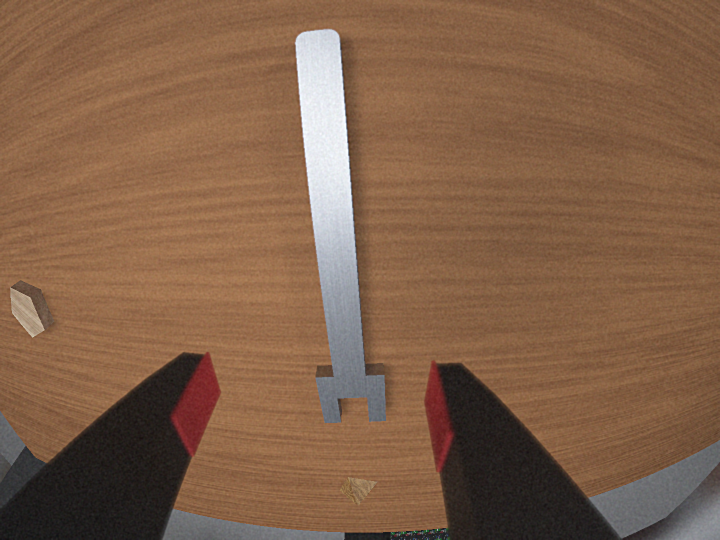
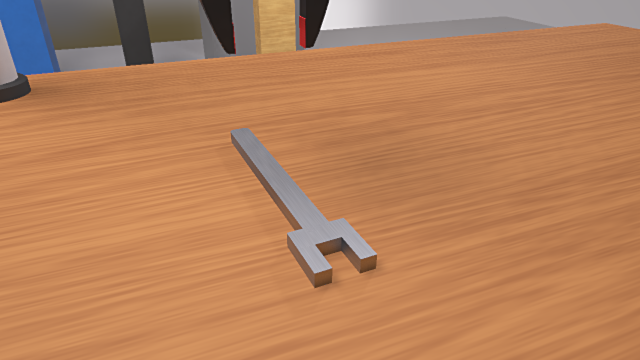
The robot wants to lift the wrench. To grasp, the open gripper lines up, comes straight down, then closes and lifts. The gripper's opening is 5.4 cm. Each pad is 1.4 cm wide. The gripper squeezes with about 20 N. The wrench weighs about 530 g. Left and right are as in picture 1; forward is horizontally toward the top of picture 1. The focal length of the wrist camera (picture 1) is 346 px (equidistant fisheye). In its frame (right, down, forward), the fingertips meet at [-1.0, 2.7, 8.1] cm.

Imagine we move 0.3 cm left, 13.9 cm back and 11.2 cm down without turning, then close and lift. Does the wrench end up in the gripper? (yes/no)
no

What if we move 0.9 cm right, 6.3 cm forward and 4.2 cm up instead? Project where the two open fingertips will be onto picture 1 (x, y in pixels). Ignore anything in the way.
[17, 114] and [685, 116]

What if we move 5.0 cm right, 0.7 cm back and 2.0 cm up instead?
[420, 462] and [616, 433]

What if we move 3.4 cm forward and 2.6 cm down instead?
[227, 215] and [423, 217]

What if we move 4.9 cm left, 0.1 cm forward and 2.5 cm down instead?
[122, 311] and [258, 321]

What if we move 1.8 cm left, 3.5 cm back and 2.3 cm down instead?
[215, 399] and [357, 409]

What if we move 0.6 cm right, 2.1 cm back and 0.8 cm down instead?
[257, 407] and [434, 412]

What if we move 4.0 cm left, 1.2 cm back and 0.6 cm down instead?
[127, 376] and [280, 396]

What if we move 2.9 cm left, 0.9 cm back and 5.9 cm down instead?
[207, 293] and [331, 297]
